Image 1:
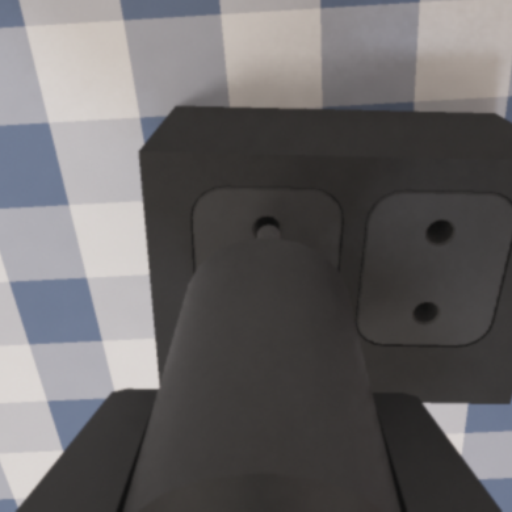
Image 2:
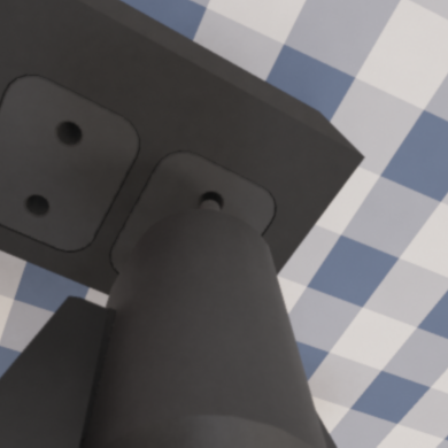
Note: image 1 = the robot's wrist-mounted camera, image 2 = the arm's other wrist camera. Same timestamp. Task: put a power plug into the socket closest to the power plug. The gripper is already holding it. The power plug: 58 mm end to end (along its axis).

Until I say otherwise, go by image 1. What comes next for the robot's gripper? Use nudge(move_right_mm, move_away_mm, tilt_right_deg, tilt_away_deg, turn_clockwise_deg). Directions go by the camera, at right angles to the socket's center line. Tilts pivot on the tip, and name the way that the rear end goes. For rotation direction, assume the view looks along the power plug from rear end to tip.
nudge(-0.3, 0.2, 0, 0, 0)
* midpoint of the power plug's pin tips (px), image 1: (267, 277)
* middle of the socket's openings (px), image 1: (266, 271)
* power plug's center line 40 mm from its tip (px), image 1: (264, 455)
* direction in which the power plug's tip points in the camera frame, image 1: [0.00, -0.40, 0.92]
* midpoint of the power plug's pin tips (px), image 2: (188, 240)
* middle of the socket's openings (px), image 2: (190, 235)
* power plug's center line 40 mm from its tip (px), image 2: (185, 396)
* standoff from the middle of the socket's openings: 2 mm
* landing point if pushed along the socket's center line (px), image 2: (189, 235)
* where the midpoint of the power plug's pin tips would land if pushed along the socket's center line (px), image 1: (268, 270)

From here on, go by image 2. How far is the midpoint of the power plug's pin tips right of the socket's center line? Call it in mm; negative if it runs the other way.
0
